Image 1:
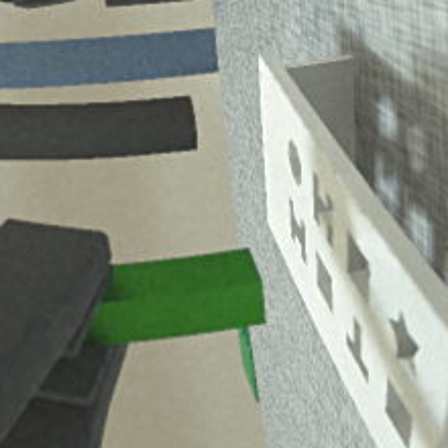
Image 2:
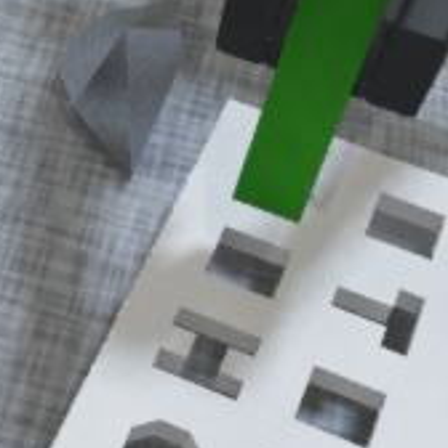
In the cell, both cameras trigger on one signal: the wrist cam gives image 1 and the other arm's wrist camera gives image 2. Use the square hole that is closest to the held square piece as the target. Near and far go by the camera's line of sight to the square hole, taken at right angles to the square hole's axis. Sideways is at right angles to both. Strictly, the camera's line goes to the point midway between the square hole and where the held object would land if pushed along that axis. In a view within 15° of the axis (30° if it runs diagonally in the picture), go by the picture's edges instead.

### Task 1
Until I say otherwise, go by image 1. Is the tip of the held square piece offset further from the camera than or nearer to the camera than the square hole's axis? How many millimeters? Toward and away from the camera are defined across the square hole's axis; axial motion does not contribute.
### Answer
Further, 1 mm

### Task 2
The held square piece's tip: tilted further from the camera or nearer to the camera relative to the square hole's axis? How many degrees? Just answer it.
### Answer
0°

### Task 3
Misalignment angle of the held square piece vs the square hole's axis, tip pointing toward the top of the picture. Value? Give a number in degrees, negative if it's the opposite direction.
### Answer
0

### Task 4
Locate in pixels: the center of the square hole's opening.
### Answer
(358, 269)

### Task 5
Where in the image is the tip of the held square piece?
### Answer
(257, 285)

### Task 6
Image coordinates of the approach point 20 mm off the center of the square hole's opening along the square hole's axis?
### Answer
(254, 291)

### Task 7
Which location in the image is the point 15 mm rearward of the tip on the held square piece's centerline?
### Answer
(176, 297)

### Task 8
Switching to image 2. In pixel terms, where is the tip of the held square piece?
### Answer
(274, 189)

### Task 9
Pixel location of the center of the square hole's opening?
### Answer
(248, 261)

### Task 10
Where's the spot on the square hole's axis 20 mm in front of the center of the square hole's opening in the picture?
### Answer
(278, 179)

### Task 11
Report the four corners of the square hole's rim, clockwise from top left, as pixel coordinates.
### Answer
(225, 225), (292, 251), (272, 299), (203, 272)

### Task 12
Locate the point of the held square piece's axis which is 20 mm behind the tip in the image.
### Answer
(308, 96)

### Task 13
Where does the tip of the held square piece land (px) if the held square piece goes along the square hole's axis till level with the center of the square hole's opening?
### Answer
(245, 267)

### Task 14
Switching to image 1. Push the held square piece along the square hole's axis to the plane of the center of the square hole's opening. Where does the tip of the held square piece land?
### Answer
(355, 264)

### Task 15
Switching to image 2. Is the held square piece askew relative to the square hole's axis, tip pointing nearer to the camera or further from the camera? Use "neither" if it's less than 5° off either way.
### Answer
neither
